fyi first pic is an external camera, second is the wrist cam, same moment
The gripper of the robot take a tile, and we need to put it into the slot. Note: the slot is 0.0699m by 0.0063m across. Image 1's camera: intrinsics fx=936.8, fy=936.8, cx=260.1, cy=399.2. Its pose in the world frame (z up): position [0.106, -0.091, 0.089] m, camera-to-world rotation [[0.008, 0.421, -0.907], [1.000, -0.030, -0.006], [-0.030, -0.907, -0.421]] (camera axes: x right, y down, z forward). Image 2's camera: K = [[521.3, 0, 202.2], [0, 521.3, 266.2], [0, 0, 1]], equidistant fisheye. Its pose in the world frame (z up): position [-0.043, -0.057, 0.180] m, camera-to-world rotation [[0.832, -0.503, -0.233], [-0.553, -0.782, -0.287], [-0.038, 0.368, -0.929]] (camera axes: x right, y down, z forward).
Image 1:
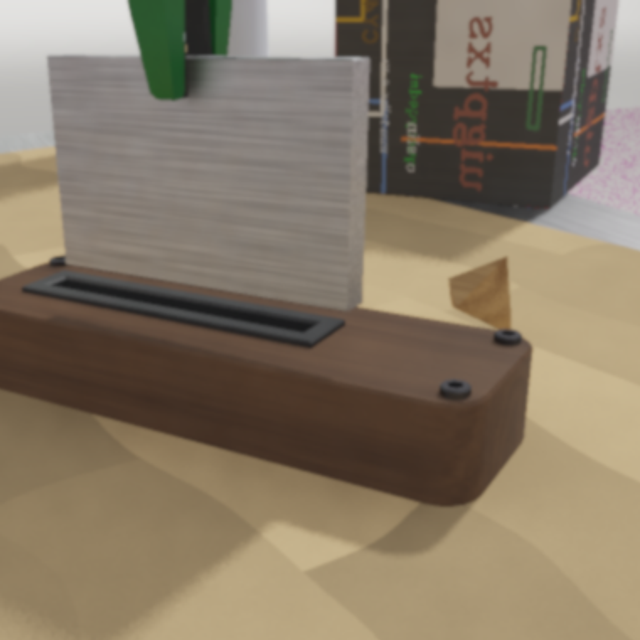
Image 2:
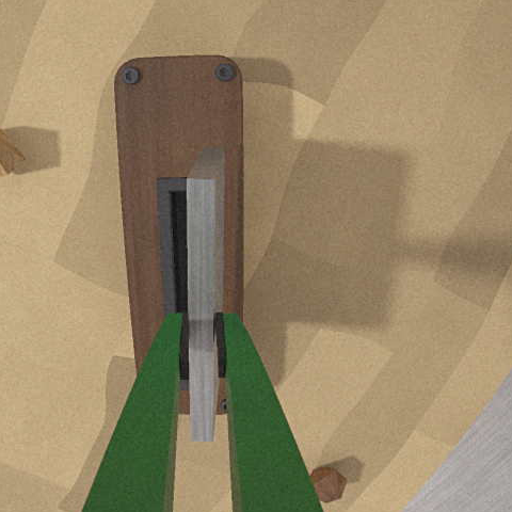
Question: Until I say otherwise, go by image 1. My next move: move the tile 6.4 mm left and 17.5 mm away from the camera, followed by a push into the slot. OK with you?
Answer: Not yet. Swing the tile's rear end 2.5 deg towards the camera, pivoting on its leading end. Then make that move, and push it straight in.
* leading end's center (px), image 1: (202, 282)
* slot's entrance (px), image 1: (172, 301)
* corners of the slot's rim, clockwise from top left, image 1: (47, 283), (65, 276), (317, 321), (302, 331)
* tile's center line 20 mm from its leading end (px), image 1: (198, 182)
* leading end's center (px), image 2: (213, 260)
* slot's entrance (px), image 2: (184, 293)
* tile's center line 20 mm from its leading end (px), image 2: (208, 287)
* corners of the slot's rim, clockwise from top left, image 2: (170, 192), (190, 191), (197, 380), (180, 380)
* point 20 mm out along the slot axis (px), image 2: (180, 321)
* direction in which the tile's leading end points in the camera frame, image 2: [0.09, -0.38, 0.92]
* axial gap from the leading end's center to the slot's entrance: 9.5 mm
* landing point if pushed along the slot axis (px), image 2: (214, 249)
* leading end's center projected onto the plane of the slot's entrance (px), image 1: (204, 326)
